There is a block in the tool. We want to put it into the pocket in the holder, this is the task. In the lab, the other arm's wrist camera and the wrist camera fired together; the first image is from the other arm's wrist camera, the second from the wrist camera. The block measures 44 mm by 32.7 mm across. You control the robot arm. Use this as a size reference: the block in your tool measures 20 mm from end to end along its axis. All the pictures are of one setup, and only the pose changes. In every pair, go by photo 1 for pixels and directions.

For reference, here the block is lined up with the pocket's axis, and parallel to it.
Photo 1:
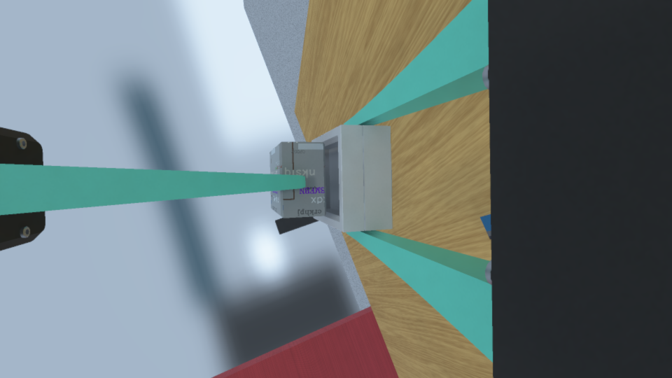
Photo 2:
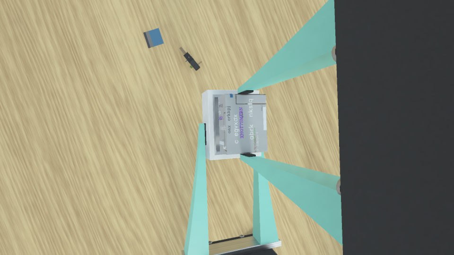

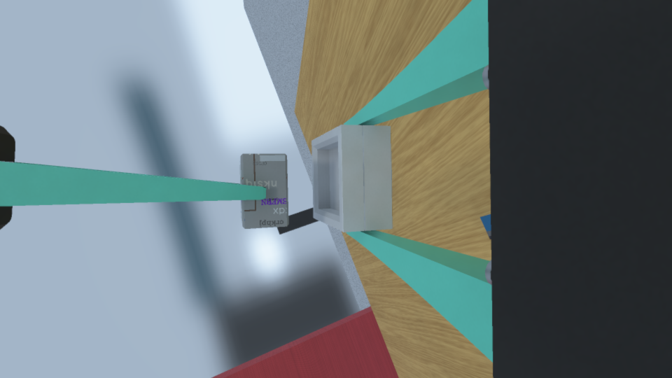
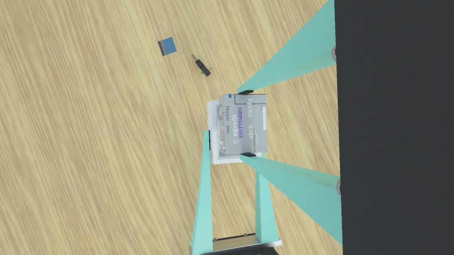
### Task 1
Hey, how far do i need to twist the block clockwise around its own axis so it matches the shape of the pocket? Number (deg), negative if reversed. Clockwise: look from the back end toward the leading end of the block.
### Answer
0

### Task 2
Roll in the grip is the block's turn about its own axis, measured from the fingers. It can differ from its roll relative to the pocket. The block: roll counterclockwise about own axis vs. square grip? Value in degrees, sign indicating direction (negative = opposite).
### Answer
0

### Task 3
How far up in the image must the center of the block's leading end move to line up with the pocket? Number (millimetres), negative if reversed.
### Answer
4.5

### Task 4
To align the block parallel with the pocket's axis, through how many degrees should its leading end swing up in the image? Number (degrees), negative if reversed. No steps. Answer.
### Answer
0

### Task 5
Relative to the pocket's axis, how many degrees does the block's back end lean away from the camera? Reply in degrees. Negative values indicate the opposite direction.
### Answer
0
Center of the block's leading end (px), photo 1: (281, 188)
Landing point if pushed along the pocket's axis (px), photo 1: (321, 187)
